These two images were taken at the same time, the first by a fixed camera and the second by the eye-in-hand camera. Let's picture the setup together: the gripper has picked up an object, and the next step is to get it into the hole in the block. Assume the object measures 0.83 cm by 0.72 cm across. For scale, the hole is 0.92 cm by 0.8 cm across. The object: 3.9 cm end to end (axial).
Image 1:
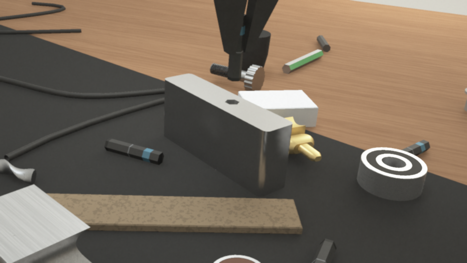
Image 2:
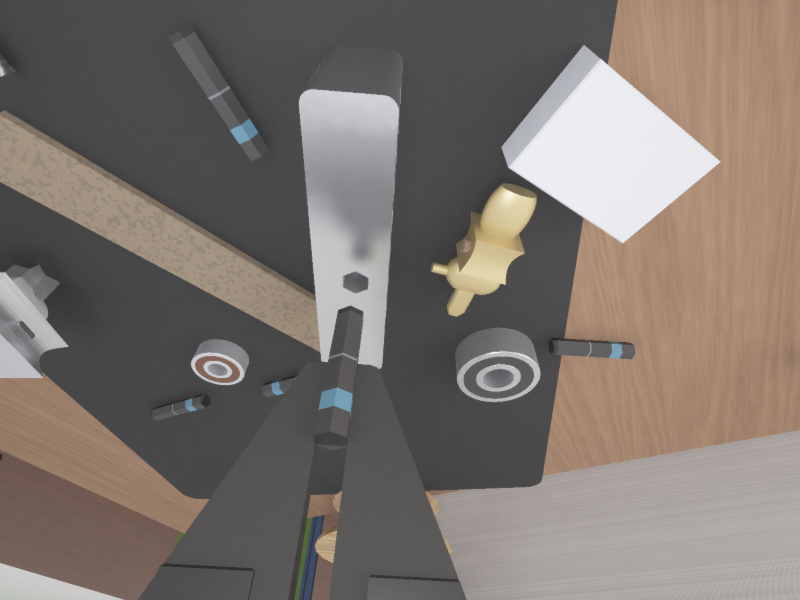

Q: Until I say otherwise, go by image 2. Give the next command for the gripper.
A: It's lined up and straight, so guide it straight in.
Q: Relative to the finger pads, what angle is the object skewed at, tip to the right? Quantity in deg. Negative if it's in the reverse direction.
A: 0
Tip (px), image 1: (234,79)
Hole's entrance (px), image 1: (232,102)
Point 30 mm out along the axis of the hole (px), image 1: (235,54)
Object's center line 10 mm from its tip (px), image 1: (235,63)
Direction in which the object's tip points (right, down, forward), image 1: [-0.07, 0.90, 0.42]
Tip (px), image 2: (350,315)
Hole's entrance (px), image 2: (355,282)
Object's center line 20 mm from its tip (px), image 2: (341,371)
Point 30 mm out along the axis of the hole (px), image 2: (343,357)
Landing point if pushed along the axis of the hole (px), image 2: (356,282)
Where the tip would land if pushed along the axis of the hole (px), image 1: (232,101)
